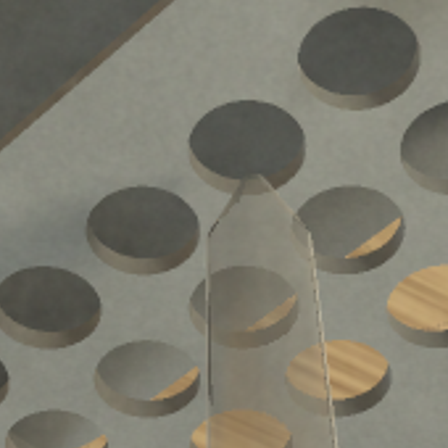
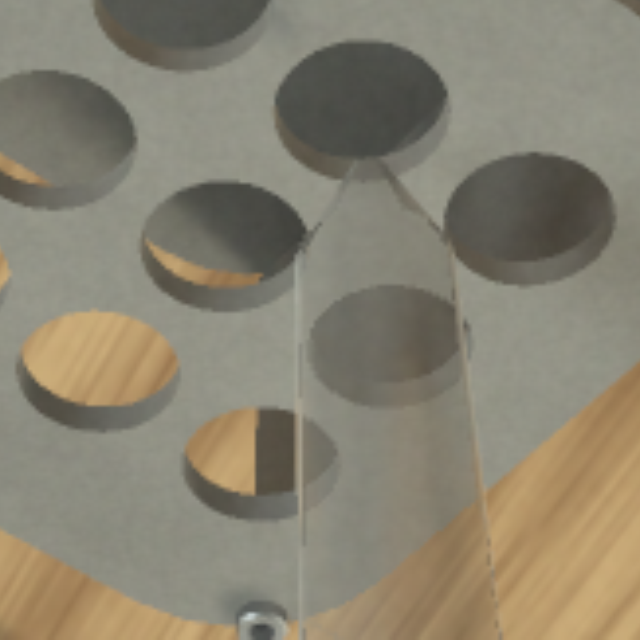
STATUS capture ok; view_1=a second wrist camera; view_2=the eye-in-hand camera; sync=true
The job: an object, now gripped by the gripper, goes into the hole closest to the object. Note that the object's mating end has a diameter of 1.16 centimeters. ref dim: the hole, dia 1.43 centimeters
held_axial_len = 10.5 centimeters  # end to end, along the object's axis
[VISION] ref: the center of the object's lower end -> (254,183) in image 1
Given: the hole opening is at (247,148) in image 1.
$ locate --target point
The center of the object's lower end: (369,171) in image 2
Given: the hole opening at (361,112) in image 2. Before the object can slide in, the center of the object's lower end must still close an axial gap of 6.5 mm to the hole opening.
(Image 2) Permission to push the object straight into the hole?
Yes. It's lined up and straight, so guide it straight in.
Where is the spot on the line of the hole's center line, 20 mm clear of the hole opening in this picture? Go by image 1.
(254,271)
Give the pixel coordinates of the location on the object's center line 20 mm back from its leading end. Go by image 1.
(263,316)
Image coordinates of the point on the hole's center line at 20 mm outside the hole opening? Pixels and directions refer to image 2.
(373,293)
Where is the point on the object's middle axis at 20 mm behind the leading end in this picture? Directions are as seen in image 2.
(382,369)
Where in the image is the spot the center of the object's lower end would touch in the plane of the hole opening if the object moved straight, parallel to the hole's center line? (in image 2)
(365,117)
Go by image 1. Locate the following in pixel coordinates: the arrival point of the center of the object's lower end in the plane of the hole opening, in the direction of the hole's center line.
(251,147)
